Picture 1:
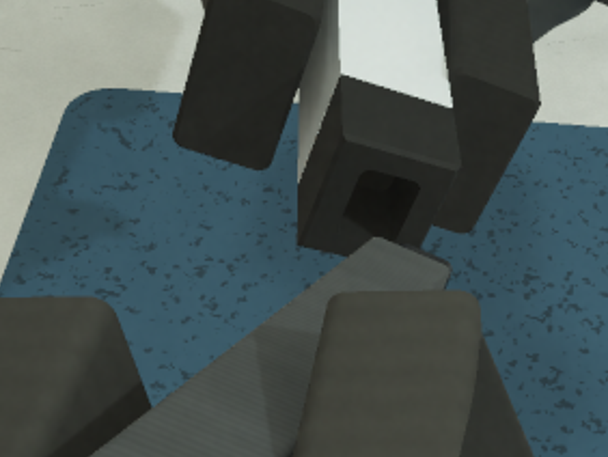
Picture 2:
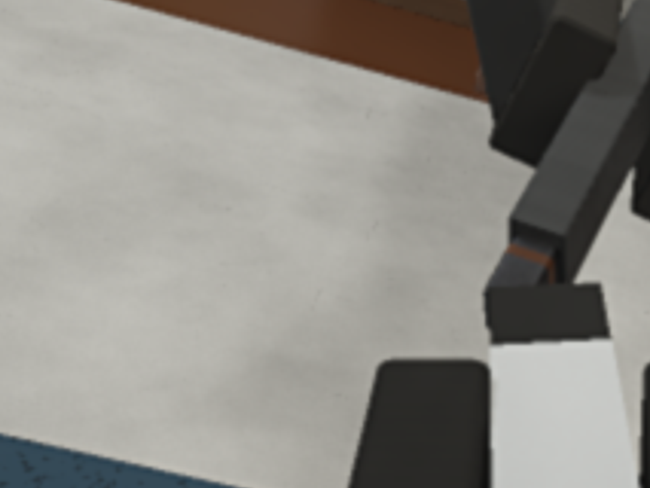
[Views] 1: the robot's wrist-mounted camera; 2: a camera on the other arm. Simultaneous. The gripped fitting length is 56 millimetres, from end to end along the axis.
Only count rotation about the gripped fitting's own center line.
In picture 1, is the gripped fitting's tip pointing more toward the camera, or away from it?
Away

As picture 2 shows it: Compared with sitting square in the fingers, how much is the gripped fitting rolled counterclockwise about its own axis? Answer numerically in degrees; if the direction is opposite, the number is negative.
23
